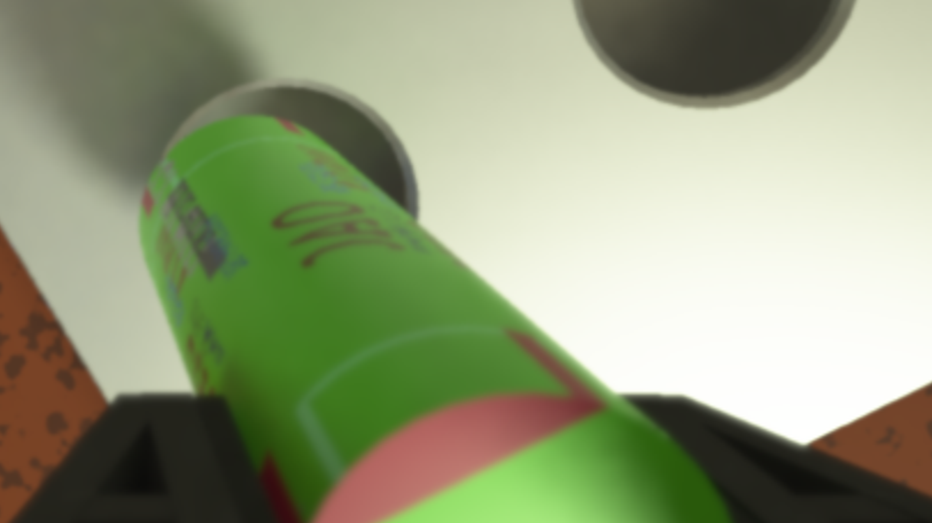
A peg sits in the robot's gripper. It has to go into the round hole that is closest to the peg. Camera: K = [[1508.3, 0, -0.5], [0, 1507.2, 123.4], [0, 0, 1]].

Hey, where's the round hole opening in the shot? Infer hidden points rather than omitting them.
[283, 209]

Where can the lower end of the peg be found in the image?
[248, 223]

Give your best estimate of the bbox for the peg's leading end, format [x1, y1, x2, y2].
[139, 116, 358, 328]

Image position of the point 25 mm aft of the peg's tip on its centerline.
[295, 290]

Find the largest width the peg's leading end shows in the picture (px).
221

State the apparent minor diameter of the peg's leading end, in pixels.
211

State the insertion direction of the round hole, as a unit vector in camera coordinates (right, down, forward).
[0.10, -0.17, 0.98]

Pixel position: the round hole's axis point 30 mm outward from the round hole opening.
[310, 279]

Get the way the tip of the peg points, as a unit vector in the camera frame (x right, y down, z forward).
[0.00, -0.17, 0.98]

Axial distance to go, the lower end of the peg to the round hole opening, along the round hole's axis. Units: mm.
Unclear when looking along the axis: about 3 to 21 mm. A look from the side would settle it.

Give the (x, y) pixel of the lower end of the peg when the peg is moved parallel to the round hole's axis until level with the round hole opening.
[240, 192]

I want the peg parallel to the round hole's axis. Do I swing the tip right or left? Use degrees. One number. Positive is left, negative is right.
-6

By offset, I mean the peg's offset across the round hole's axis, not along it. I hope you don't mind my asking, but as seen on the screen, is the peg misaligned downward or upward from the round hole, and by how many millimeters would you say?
Upward, 1.9 mm

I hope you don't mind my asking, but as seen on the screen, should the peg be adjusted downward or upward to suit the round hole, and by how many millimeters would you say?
Downward, 1.9 mm

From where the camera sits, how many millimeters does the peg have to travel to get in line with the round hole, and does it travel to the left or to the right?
5.0 mm, to the right

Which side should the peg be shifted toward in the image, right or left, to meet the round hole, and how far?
Right, 5.0 mm
